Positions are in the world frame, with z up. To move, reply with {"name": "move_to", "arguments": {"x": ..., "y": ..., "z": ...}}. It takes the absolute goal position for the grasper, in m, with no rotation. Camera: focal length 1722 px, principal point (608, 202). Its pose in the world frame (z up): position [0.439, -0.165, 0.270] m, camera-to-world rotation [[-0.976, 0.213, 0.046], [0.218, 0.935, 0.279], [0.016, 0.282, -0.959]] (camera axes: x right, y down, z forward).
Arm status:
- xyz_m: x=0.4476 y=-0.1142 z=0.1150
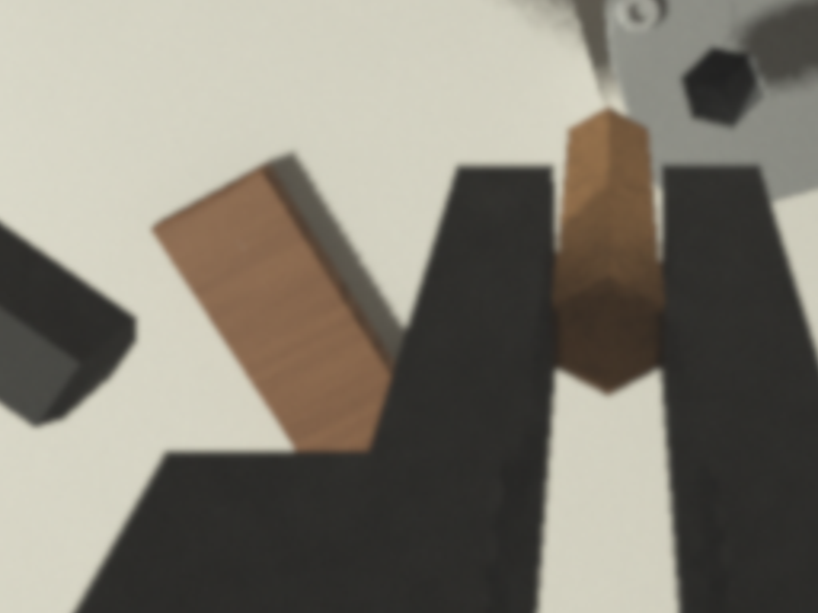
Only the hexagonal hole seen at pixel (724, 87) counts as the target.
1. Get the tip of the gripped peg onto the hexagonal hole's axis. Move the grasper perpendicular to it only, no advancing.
{"name": "move_to", "arguments": {"x": 0.4314, "y": -0.1130, "z": 0.1150}}
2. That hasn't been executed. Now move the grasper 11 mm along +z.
{"name": "move_to", "arguments": {"x": 0.4476, "y": -0.1142, "z": 0.1260}}
